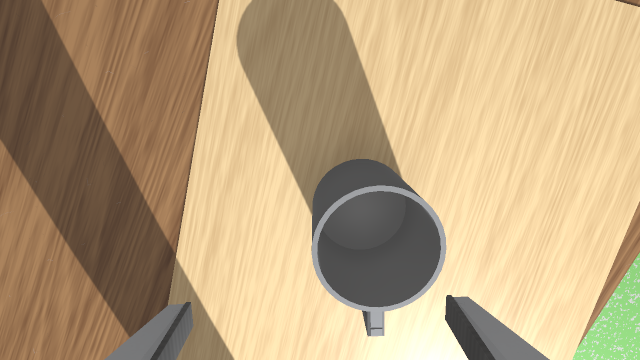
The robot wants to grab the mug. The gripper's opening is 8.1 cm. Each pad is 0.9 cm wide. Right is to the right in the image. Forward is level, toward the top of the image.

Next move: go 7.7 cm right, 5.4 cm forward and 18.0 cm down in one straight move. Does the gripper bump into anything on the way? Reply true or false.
false
